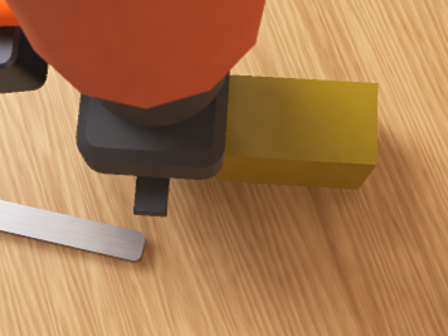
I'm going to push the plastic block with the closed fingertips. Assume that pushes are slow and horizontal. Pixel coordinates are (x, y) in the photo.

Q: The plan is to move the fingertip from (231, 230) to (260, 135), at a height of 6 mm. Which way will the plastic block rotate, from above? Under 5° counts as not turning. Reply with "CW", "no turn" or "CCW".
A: CW
